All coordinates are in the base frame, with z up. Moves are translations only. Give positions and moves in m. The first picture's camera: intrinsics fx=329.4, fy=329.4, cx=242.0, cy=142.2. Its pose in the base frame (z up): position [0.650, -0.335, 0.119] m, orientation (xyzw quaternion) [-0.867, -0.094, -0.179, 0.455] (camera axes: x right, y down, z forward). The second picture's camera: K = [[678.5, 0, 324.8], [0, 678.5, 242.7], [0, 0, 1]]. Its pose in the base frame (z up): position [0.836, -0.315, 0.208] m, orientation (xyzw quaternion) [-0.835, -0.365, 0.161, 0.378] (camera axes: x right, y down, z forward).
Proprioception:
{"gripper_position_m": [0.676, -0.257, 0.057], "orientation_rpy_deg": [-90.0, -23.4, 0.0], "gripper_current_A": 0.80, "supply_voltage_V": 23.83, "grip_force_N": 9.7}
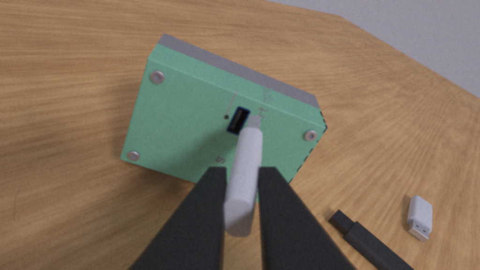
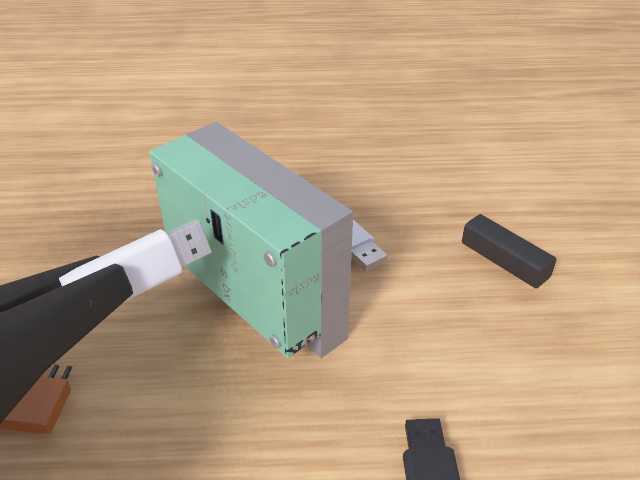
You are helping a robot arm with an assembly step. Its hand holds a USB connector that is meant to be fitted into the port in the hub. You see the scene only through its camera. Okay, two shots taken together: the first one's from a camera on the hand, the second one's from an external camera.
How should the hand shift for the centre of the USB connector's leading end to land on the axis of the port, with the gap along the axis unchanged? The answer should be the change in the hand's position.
[-0.005, 0.000, -0.004]
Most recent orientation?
[-90.0, -23.4, 0.0]
